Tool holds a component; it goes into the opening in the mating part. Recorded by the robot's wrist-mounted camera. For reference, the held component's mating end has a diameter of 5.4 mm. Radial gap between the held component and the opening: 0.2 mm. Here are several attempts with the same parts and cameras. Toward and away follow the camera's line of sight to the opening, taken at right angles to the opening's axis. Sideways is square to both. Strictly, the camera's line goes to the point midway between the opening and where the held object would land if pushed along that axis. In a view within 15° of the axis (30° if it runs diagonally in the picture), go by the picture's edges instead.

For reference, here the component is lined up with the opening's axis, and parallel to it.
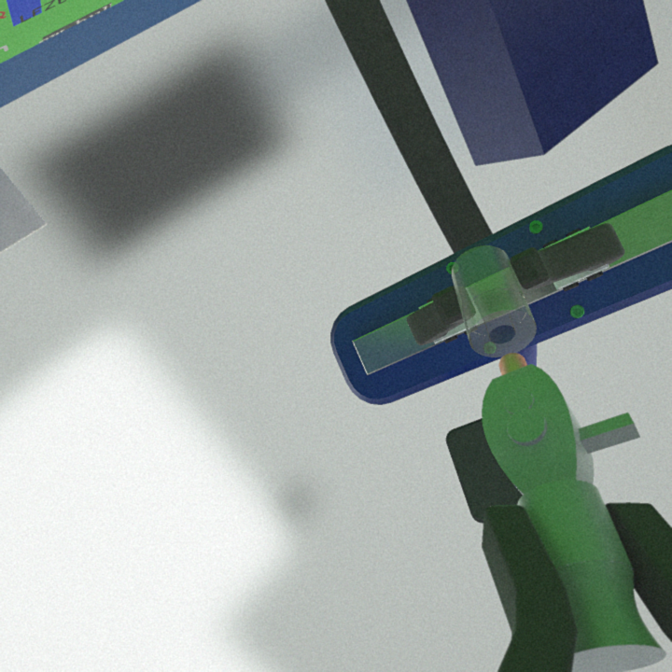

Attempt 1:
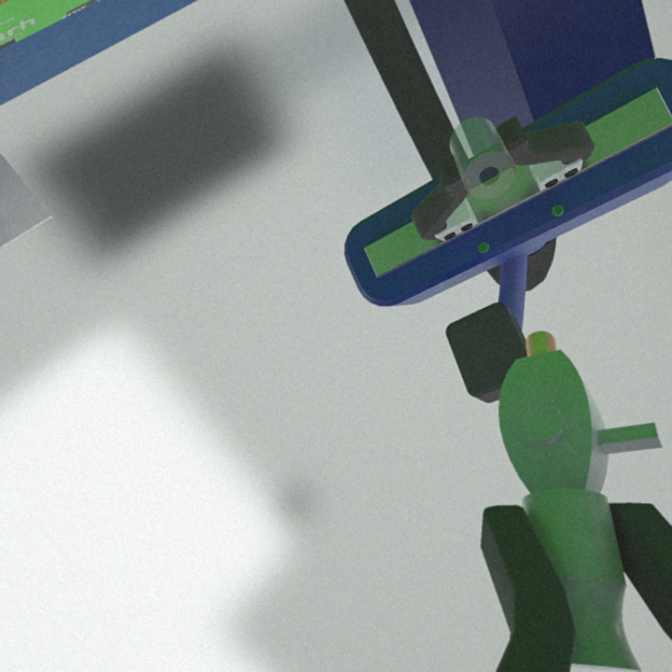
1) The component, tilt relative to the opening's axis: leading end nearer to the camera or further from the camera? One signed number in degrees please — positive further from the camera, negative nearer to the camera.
-9
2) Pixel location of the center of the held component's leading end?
(539, 337)
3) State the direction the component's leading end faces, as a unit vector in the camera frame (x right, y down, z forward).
[0.08, -0.84, 0.53]

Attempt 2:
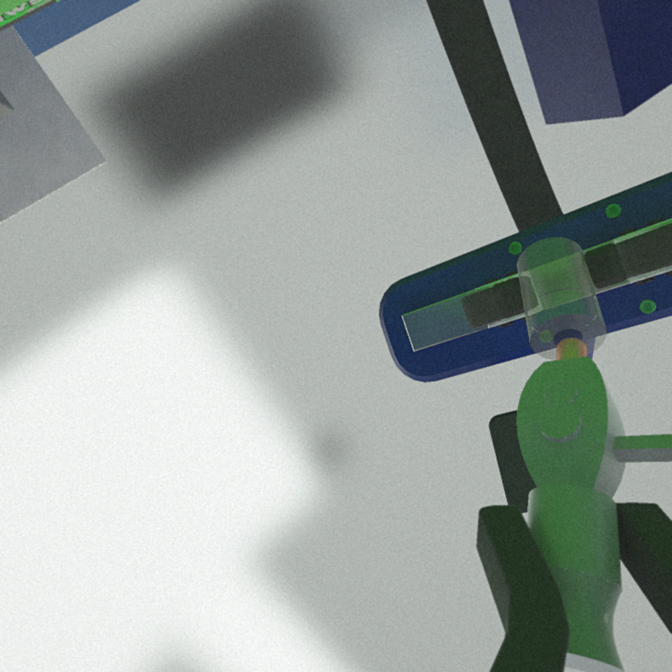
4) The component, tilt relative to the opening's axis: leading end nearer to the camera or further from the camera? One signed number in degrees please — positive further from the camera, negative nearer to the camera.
-2
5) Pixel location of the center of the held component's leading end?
(571, 344)
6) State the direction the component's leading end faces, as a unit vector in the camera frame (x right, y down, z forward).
[0.25, -0.80, 0.55]

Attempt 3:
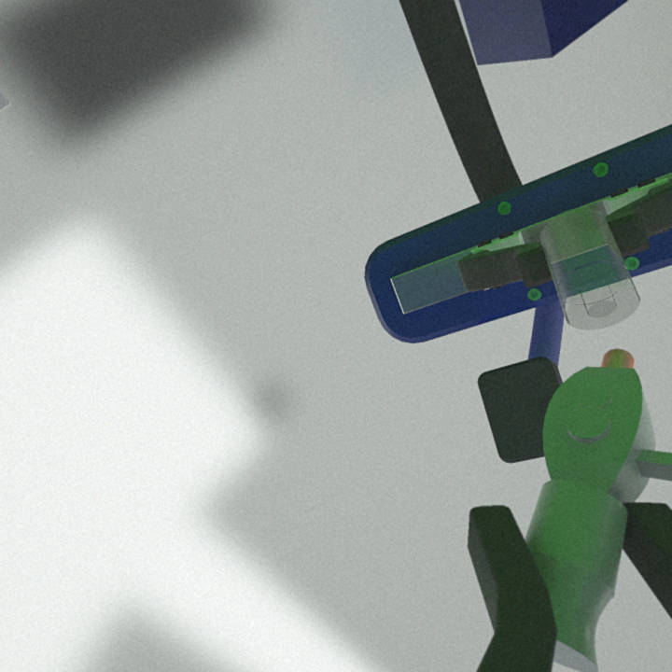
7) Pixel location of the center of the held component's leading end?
(619, 356)
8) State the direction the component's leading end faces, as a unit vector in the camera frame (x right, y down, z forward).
[0.46, -0.73, 0.50]
